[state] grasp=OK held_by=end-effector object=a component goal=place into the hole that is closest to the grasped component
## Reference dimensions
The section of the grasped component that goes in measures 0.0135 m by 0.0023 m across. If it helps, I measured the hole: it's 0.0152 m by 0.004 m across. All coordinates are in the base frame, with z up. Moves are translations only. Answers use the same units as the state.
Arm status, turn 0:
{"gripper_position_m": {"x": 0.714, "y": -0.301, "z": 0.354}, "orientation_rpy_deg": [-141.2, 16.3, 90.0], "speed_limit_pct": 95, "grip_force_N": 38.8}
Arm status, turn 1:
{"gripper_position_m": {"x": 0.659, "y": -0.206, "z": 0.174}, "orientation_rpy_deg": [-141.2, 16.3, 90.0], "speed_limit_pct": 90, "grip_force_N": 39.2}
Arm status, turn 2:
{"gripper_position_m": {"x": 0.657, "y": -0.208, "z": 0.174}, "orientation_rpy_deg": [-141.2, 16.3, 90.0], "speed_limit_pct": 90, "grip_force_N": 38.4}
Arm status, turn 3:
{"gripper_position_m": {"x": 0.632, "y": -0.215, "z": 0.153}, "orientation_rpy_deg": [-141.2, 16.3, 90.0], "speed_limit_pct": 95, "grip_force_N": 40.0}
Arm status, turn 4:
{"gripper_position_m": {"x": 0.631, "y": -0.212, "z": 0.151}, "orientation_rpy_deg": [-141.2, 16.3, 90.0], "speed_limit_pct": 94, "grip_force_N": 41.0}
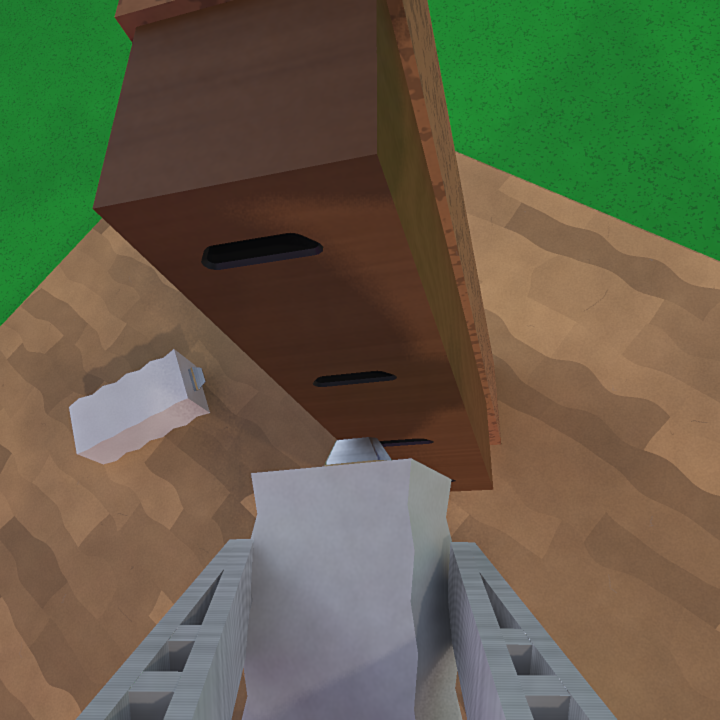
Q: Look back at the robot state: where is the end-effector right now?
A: {"x": 0.631, "y": -0.212, "z": 0.151}

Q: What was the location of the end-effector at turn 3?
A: {"x": 0.632, "y": -0.215, "z": 0.153}
